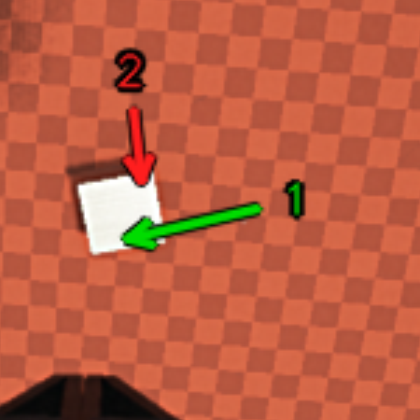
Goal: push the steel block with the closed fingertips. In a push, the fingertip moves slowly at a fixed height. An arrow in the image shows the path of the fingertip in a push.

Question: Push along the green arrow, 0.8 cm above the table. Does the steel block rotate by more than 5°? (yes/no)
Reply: yes
